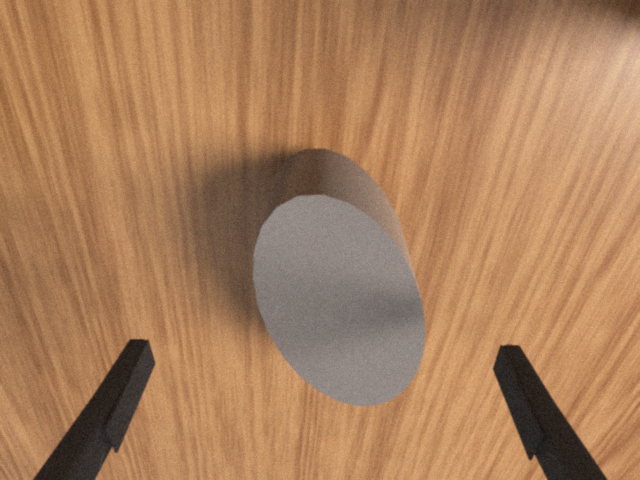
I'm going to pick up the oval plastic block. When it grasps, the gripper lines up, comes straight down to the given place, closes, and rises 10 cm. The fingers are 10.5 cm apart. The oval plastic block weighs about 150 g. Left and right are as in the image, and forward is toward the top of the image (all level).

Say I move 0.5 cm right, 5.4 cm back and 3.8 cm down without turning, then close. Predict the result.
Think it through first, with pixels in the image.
Open fingertips: (216, 372) and (452, 376)
Their height above the table: 2.2 cm
Way in: clear.
The fingers overlap it by 1.5 cm from their tips.
They only catch its edge, so the first finger pushes it aside.
Answer: A finger catches its edge, and pushes it aside.
